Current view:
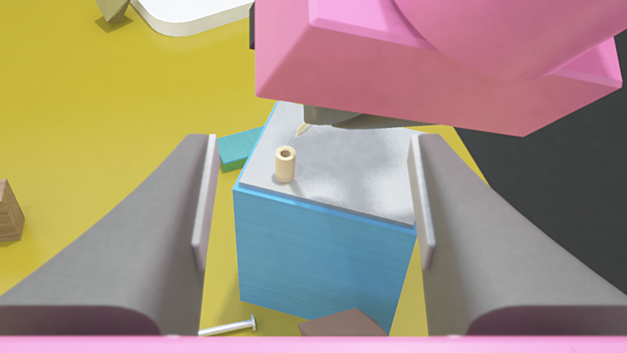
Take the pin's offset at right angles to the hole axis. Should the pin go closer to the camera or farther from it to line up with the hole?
Closer
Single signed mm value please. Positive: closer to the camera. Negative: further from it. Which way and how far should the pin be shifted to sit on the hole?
2
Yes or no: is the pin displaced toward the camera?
No
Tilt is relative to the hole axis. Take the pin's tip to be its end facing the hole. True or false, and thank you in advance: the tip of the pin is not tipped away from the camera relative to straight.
False
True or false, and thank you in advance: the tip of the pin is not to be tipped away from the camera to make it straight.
True
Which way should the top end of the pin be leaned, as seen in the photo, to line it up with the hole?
Left
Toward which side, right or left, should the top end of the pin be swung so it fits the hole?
left
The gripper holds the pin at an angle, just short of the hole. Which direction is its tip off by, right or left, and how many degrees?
Left, 20 degrees
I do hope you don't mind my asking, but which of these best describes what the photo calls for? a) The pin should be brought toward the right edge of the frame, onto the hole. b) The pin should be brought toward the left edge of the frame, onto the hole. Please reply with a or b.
b
